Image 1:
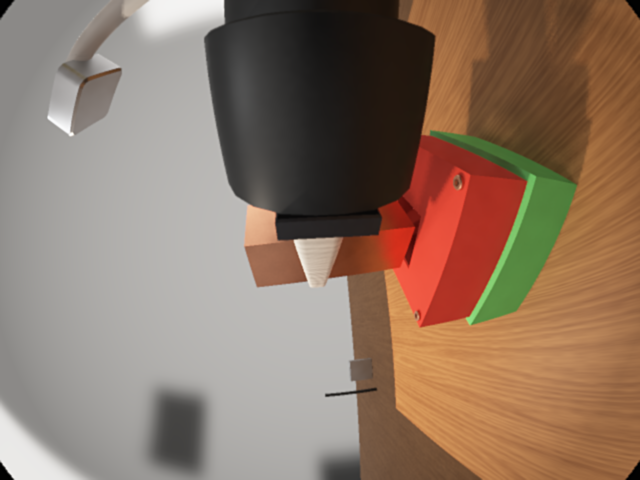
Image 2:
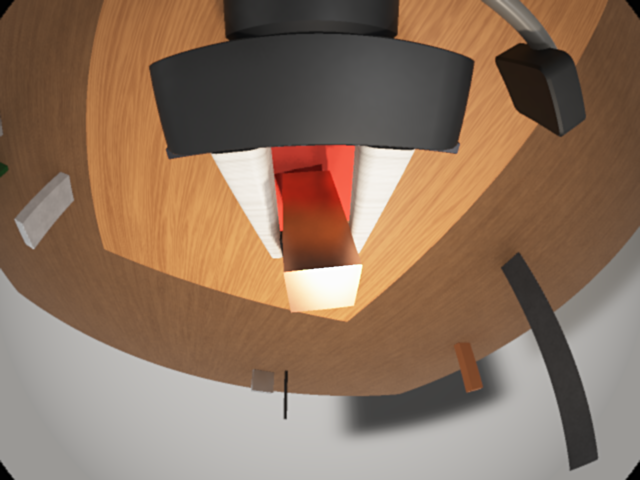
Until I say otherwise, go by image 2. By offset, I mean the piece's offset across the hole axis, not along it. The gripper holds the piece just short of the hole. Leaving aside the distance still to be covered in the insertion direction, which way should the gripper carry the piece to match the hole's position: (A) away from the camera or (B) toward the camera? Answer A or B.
A

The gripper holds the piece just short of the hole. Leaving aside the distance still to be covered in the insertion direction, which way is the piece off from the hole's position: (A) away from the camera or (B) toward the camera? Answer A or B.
B

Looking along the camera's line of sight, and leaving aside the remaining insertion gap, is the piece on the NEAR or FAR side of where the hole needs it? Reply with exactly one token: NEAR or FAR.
NEAR

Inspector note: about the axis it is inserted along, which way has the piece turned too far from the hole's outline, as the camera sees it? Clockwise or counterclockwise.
clockwise

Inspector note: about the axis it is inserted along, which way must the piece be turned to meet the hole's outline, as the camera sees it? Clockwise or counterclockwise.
counterclockwise

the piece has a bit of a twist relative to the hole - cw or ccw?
cw

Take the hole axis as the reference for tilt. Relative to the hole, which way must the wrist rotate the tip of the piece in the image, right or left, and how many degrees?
Right, 5 degrees

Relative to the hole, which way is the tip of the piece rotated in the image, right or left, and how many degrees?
Left, 5 degrees

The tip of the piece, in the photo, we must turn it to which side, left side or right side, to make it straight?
right

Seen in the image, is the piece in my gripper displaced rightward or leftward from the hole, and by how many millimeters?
Rightward, 3 mm

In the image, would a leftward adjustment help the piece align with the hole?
Yes
